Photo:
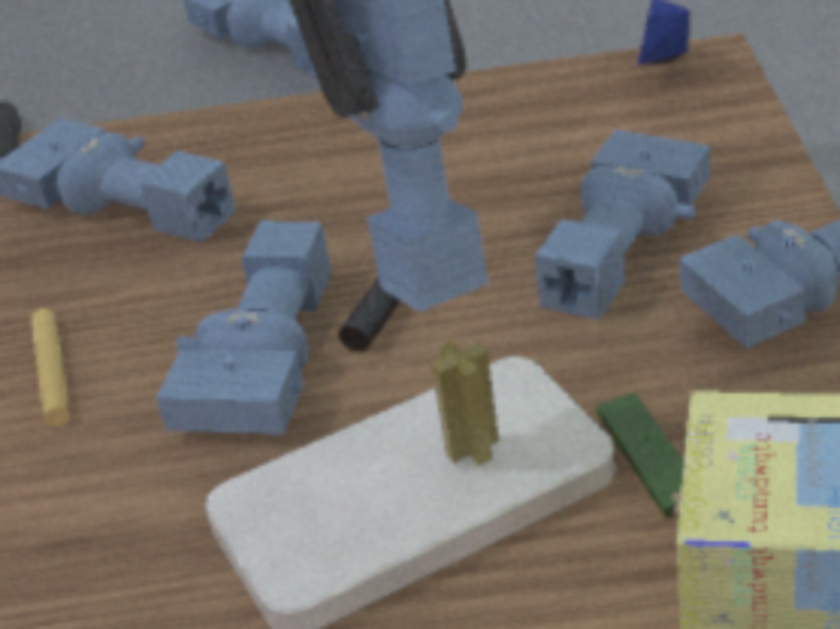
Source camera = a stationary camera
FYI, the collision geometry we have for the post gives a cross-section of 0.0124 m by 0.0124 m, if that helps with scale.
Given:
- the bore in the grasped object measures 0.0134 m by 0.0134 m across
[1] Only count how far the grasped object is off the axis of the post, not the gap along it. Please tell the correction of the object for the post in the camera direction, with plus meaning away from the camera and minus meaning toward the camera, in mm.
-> -7.0 mm
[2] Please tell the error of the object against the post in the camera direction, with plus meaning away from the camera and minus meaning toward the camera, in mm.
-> +7.0 mm
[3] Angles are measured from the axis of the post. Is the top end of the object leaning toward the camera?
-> No
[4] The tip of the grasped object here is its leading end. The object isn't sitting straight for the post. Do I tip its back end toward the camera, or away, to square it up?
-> Toward
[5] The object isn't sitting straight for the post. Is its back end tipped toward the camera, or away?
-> Away
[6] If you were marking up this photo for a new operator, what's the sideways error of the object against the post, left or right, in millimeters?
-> Left, 3.1 mm
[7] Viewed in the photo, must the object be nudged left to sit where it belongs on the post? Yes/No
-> No
